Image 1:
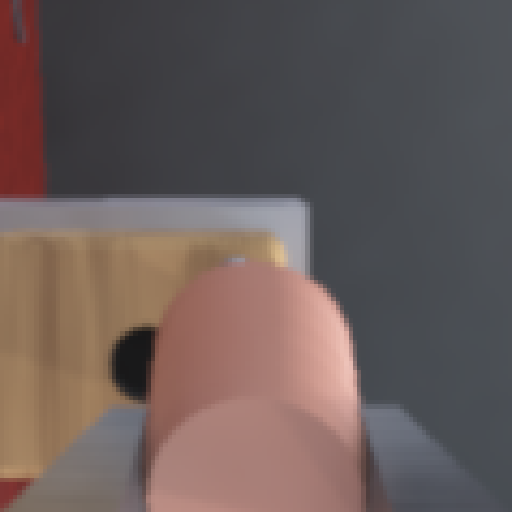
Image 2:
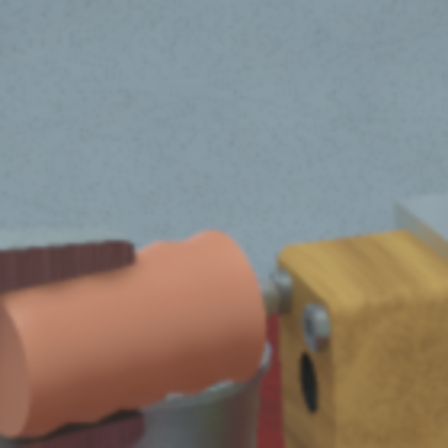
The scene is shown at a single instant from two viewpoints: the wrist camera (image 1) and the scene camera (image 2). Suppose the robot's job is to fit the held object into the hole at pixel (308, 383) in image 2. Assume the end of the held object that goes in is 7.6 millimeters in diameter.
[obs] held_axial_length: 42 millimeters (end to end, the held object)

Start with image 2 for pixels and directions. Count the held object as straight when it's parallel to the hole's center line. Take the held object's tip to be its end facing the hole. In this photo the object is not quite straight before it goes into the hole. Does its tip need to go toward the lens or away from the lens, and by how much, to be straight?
Toward the lens, 15°

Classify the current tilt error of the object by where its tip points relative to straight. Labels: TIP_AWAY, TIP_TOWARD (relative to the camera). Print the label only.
TIP_AWAY
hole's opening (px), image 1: [147, 364]
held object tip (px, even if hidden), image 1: [251, 329]
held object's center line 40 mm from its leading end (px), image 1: [255, 490]
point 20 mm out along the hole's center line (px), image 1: [136, 385]
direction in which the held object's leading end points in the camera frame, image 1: [0.05, -0.15, 0.99]
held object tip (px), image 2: [270, 294]
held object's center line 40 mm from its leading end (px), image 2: [9, 359]
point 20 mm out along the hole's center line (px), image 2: [167, 404]
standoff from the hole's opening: 3.7 mm
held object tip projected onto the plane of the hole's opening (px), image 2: [296, 291]
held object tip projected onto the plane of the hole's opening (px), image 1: [251, 327]
